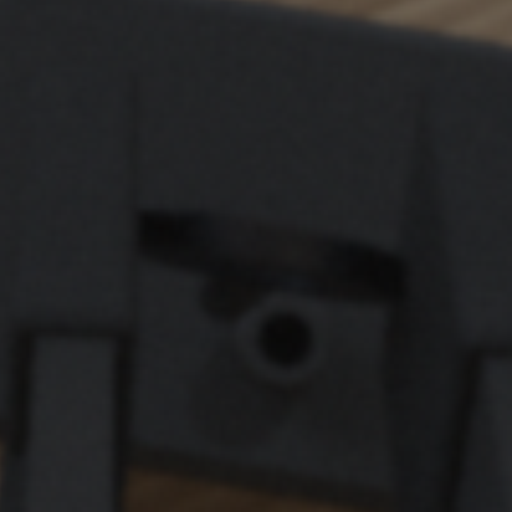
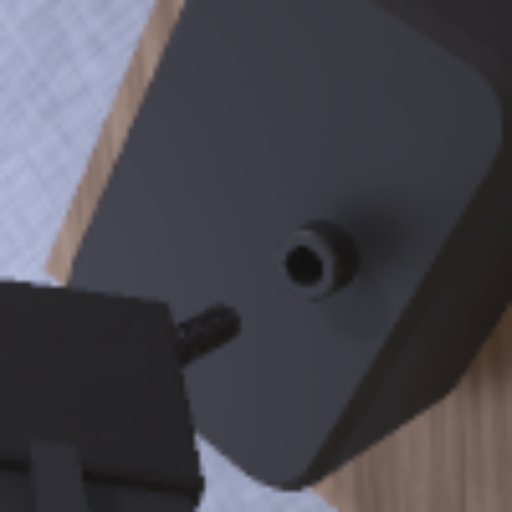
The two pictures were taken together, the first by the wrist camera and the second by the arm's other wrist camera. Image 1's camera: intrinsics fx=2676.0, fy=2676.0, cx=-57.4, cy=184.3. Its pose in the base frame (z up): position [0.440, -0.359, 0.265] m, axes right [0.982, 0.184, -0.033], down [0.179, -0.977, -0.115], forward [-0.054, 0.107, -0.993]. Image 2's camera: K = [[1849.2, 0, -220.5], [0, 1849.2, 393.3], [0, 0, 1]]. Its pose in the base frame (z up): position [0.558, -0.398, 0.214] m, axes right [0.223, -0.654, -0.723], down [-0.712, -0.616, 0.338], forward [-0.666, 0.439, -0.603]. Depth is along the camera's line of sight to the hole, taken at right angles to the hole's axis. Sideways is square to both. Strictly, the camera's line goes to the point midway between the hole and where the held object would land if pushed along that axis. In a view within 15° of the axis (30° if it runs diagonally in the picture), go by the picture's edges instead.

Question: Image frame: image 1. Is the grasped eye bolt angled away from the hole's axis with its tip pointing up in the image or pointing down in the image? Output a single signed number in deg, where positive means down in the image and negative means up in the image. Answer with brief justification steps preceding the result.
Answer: Tip at (225,297)
30 mm back along its center line: (260,261)
If it were straight, that would be at (260,261)
The difference has a component of 0.0 px up in the image
At about 16.05 px/mm, that's 0.0 / 16.05 = 0.0 mm
Its tail end leans asin(0.0 / 30) = 0° that way
Final answer: 0
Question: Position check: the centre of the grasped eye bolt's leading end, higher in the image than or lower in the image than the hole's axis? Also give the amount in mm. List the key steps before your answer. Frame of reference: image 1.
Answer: Tip at (225,297), hole at (285,339)
Gap along the axis ≈ 7.7 mm
Pushed straight in, it lands at (218,304)
Its miss has a component of 35.0 px up in the image
Scale that way ≈ 13.15 px/mm
Offset = 35.0 / 13.15 = 2.7 mm
Final answer: Higher, 2.7 mm
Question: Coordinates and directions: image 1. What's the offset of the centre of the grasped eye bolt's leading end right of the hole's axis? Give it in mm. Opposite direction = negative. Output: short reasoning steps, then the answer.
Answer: Tip at (225,297), hole at (285,339)
Gap along the axis ≈ 7.7 mm
Pushed straight in, it lands at (218,304)
Its miss has a component of 66.5 px left
Scale that way ≈ 13.2 px/mm
Offset = 66.5 / 13.2 = 5.0 mm
Final answer: -5.0
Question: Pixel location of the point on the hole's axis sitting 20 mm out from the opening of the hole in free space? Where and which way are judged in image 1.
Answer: (312,322)
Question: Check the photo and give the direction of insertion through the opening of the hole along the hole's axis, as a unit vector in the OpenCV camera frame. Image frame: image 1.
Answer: [0.03, 0.12, 0.99]
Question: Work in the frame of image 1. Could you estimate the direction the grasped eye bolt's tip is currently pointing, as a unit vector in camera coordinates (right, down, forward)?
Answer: [0.03, 0.12, 0.99]
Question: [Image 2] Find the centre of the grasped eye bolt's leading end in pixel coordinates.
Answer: (225,321)
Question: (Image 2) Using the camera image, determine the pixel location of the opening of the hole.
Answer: (304,266)
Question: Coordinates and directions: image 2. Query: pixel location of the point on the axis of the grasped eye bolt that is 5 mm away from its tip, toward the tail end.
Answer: (195,338)
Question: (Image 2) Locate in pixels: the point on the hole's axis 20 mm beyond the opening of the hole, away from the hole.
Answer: (184,331)
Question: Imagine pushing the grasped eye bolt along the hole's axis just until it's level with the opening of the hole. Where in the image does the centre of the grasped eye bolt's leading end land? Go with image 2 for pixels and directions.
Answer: (269,297)
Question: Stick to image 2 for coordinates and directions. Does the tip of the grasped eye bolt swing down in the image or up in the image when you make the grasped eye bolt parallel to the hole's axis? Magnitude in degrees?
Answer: 0 degrees
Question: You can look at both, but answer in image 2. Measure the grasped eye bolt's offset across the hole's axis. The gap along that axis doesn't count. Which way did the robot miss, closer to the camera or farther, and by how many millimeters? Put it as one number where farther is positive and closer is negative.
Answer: +5.6 mm
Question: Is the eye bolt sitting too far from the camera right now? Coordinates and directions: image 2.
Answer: Yes
